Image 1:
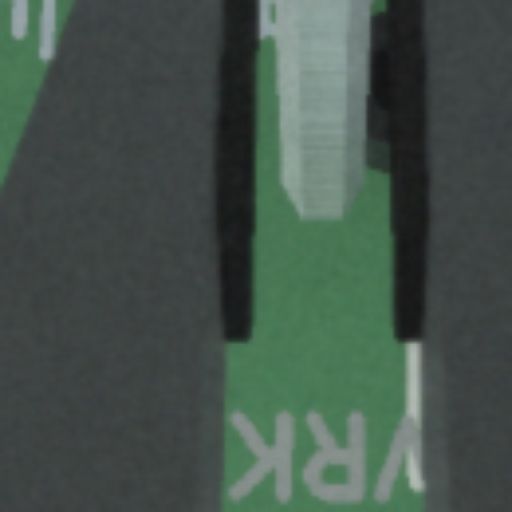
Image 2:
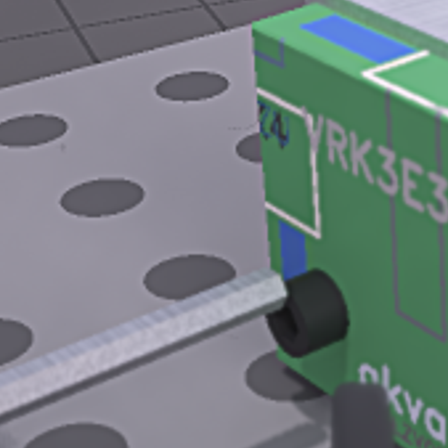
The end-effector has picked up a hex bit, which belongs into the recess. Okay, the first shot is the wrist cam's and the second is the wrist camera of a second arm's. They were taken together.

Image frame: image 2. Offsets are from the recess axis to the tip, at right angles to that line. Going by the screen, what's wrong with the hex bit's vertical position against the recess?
It's high

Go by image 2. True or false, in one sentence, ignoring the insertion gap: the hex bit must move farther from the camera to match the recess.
True, it must move farther from the camera.

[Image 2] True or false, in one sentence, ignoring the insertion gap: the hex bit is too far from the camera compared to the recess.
False, it is not too far from the camera.

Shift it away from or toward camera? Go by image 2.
Away
